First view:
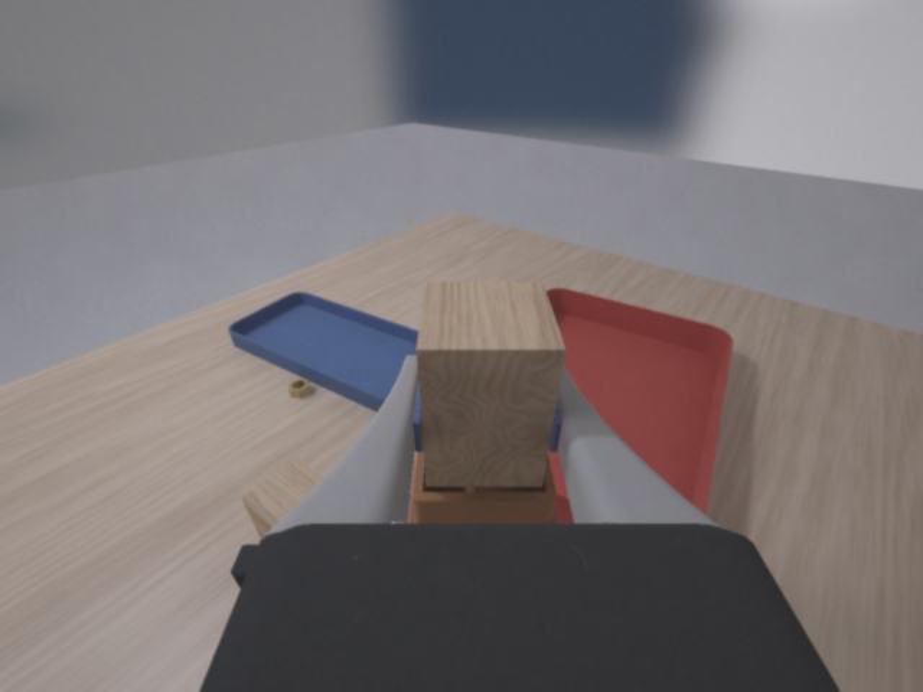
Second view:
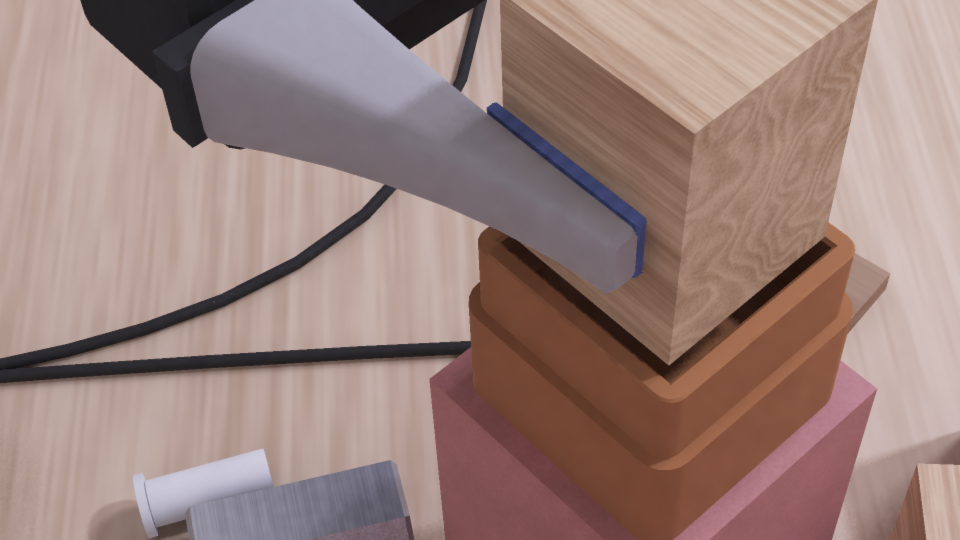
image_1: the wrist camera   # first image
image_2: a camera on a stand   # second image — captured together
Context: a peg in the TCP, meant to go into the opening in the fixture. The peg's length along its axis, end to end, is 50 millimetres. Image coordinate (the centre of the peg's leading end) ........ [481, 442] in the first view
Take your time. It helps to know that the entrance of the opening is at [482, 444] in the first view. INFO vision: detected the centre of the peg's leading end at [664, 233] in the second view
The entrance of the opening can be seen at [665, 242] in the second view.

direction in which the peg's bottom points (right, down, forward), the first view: [0.00, 0.82, 0.57]
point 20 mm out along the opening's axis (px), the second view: [673, 157]

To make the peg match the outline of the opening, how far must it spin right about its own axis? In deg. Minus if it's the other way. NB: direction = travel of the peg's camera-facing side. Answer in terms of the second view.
0
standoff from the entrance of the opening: 2 mm

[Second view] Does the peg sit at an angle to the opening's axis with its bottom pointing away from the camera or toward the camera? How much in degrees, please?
0°

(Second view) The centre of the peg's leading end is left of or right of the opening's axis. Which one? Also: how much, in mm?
0 mm
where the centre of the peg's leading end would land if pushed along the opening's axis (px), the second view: [664, 240]

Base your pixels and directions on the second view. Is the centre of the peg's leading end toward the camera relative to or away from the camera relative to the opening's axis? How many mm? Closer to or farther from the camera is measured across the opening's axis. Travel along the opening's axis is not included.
0 mm
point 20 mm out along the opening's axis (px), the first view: [484, 399]
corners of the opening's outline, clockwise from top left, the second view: [500, 239], [661, 120], [832, 245], [669, 380]
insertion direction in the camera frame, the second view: [0.03, 0.61, 0.79]
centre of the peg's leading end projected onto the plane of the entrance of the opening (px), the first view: [481, 445]
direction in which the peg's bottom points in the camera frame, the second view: [0.03, 0.61, 0.79]
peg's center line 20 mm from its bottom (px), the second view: [673, 147]
